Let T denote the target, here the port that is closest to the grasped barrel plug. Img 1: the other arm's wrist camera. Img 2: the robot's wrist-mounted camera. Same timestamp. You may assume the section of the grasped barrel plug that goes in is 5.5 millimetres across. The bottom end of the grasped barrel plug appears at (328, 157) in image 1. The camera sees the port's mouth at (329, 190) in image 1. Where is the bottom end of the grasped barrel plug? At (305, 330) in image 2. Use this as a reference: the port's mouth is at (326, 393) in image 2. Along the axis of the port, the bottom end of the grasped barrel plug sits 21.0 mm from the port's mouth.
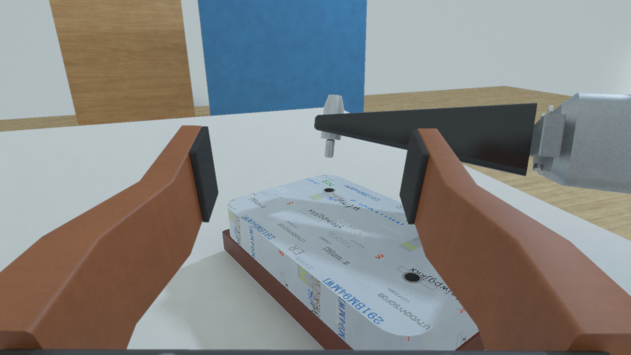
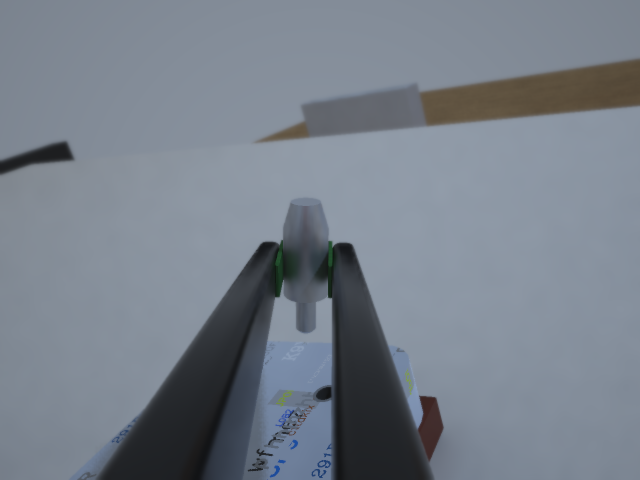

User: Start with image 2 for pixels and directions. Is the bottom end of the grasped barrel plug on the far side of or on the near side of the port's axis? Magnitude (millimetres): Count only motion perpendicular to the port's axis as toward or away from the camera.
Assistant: far side, 0.2 mm
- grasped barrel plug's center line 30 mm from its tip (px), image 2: (305, 226)
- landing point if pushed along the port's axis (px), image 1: (328, 190)
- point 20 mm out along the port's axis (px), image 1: (329, 159)
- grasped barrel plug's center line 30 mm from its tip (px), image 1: (334, 106)
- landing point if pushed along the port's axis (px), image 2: (326, 393)
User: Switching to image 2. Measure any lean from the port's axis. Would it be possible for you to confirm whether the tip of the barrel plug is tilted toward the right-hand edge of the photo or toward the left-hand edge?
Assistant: It is tilted toward the left-hand edge.
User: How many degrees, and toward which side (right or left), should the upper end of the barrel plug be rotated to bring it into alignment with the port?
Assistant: 16° to the left
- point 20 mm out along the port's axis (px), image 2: (306, 333)
